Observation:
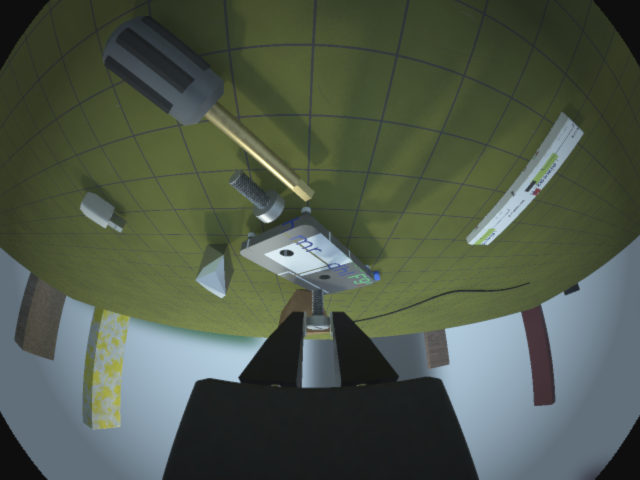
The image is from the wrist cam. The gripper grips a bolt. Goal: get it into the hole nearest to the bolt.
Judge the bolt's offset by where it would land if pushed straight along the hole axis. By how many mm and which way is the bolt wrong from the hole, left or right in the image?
5 mm left
